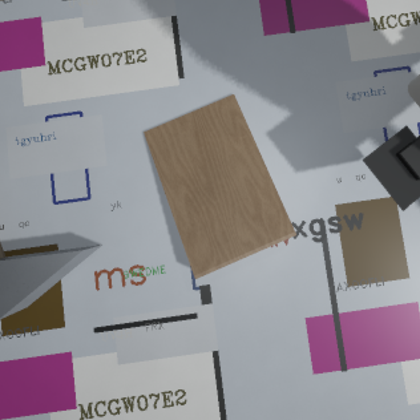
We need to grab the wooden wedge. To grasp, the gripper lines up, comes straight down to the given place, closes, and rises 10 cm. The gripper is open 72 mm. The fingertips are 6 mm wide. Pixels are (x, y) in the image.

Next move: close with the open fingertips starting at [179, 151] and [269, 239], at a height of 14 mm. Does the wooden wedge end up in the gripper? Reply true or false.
false
